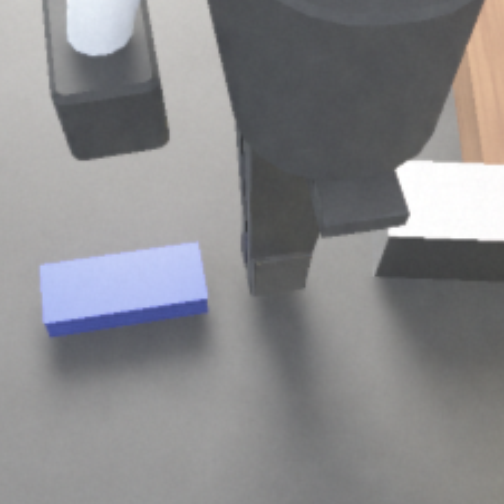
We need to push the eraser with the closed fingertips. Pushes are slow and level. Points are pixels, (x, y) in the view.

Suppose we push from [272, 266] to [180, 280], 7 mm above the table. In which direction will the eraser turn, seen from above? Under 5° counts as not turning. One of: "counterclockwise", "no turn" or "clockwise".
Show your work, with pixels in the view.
In the view, it goes mostly left.
The center of mass is at [124, 289].
The push's line passes through the center of mass.
Pushing left, through the center of mass, slides it with almost no turn.
Answer: no turn
